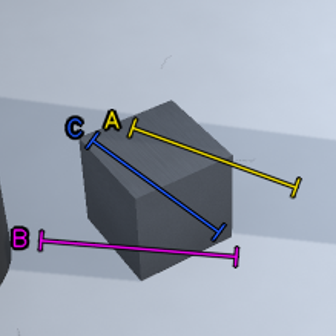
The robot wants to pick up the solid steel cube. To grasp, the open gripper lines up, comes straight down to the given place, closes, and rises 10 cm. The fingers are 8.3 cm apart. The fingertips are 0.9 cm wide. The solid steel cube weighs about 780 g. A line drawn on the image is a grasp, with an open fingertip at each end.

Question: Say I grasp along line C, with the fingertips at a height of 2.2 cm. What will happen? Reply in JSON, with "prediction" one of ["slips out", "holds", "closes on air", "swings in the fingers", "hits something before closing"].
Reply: {"prediction": "holds"}
